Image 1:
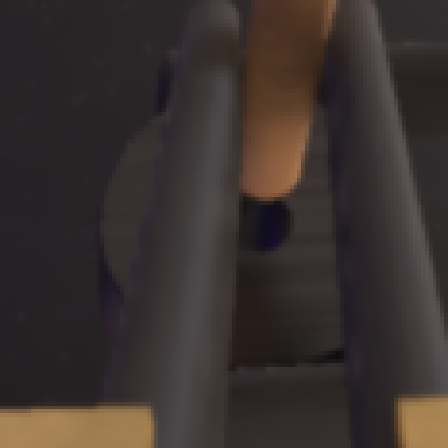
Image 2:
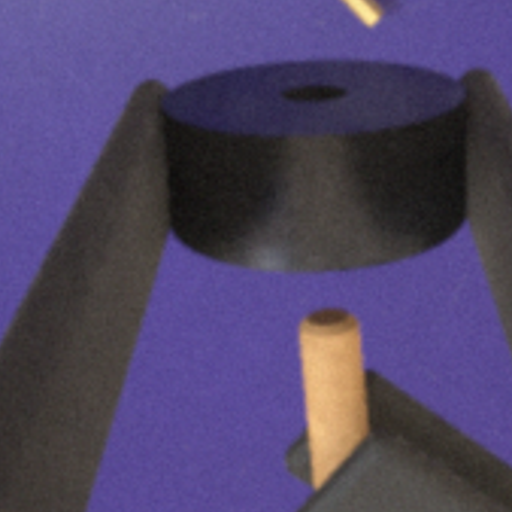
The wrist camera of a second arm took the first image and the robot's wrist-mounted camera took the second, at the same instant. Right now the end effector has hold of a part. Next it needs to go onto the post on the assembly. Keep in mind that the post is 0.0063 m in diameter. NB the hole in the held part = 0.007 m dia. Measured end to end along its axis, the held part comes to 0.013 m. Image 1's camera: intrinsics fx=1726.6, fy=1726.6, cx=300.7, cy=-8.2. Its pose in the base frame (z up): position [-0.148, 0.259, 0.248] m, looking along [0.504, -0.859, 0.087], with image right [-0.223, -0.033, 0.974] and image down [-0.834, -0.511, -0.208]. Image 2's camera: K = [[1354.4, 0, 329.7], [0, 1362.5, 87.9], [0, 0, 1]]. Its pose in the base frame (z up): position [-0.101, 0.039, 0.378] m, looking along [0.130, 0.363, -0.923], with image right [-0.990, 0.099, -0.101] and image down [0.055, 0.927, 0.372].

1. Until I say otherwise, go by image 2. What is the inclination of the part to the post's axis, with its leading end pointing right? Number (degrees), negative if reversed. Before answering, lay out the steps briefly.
Leading end at [318, 218]
10 mm back along its center line: [315, 124]
If it were straight, that would be at [310, 125]
The difference has a component of 5.1 px right
At about 9.79 px/mm, that's 5.1 / 9.79 = 0.5 mm
Its rear end leans asin(0.5 / 10) = 3° that way, so its leading end points left
Answer: -3
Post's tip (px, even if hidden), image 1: [264, 171]
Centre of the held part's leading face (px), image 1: [256, 221]
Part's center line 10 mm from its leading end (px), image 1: [250, 267]
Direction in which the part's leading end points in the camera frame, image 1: [0.09, -0.58, -0.81]
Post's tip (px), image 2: [328, 316]
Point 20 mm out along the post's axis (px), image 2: [311, 134]
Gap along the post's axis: 11.0 mm
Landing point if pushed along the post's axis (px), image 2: [327, 316]
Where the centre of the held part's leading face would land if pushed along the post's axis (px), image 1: [264, 170]
